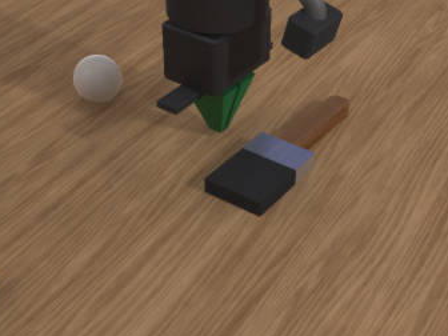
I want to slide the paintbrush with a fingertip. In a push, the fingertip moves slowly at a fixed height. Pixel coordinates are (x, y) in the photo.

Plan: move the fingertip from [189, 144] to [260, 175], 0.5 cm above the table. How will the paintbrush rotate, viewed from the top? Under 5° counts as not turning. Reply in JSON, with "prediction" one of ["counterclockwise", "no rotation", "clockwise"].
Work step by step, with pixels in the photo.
In the photo, it goes mostly right.
The center of mass is at [281, 154].
The push's line passes below the center of mass.
Pushing right, below the center of mass, turns it counterclockwise.
Answer: {"prediction": "counterclockwise"}
